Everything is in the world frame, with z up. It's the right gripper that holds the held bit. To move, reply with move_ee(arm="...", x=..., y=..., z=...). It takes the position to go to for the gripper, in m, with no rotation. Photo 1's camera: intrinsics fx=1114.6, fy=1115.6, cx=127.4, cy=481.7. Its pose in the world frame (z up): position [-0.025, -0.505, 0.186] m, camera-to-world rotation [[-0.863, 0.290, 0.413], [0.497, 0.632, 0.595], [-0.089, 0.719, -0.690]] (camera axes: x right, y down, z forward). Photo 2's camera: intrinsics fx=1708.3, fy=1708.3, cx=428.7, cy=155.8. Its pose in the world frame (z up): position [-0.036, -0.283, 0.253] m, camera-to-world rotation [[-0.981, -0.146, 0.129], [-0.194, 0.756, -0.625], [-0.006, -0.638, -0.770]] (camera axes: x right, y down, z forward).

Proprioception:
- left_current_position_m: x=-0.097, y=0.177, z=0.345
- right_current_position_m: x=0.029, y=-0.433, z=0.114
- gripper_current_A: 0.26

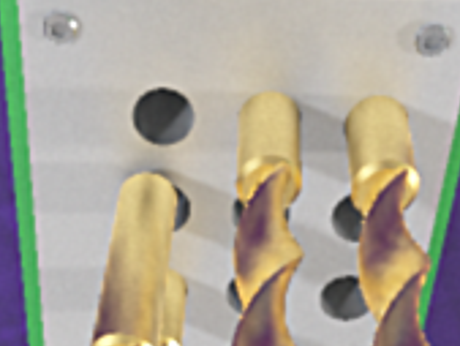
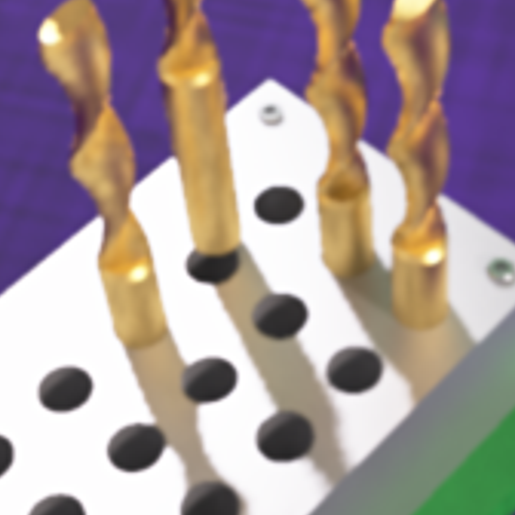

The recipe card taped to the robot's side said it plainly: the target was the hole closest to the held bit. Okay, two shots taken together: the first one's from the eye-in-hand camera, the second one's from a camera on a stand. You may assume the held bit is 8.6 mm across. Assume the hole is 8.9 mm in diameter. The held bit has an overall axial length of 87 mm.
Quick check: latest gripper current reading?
0.26 A

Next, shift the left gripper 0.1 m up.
move_ee(arm="left", x=-0.097, y=0.177, z=0.445)

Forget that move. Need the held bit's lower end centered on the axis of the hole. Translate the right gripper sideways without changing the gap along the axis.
move_ee(arm="right", x=0.029, y=-0.429, z=0.114)
